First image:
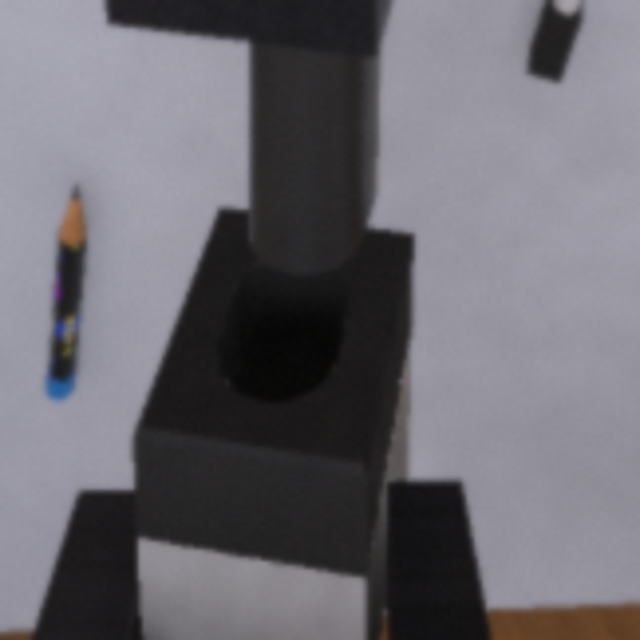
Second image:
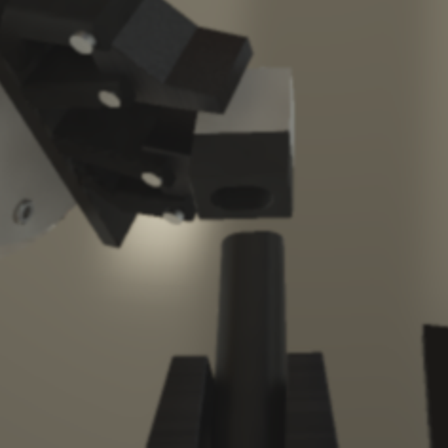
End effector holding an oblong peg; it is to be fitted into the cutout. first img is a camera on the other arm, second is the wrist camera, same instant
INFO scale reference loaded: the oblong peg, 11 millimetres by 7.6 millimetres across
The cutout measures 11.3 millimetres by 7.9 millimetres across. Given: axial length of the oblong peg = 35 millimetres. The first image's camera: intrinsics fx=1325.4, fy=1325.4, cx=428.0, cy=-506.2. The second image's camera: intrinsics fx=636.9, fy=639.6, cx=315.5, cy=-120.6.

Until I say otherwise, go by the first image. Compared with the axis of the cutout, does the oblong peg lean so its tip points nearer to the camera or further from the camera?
Nearer
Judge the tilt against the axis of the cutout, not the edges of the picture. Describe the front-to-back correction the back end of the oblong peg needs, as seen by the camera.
Leaning toward the camera
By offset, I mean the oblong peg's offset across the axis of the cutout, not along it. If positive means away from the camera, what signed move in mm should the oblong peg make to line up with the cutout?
-2.0 mm
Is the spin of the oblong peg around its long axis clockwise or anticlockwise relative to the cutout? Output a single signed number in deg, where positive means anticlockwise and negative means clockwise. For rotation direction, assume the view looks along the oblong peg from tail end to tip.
-3
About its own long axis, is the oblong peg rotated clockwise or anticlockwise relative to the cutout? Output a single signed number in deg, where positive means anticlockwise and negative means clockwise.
-3
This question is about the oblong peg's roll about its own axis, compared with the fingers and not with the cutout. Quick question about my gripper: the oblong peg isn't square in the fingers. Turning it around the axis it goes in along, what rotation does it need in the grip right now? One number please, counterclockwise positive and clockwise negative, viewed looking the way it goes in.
3°
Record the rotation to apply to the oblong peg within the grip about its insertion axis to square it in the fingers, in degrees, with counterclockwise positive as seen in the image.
+3°
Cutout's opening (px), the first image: [285, 321]
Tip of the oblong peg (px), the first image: [314, 209]
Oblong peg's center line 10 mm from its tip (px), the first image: [316, 78]
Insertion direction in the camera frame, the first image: [-0.02, 0.96, 0.28]
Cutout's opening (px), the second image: [241, 198]
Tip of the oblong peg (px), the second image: [252, 242]
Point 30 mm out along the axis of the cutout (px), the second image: [224, 400]
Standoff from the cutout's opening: 0.72 cm
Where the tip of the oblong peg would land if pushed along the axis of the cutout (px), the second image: [255, 202]
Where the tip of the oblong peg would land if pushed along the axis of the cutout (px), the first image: [314, 294]
